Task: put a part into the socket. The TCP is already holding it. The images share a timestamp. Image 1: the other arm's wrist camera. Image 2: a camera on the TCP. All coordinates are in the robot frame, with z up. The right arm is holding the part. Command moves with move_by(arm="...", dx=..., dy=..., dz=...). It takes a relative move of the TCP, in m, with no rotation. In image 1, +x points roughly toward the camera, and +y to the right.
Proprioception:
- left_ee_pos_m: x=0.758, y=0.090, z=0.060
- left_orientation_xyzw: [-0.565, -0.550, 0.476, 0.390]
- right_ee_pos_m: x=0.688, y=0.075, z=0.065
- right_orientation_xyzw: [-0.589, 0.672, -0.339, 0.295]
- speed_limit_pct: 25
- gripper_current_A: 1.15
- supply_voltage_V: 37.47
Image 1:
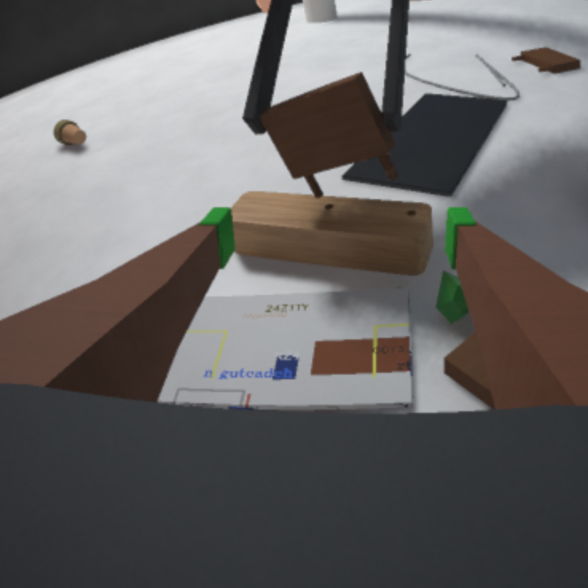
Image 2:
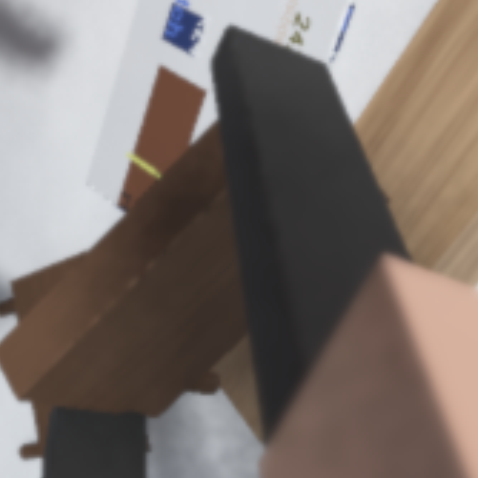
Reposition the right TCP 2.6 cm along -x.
move_by(arm="right", dx=-0.026, dy=0.000, dz=0.000)

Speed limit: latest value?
25%
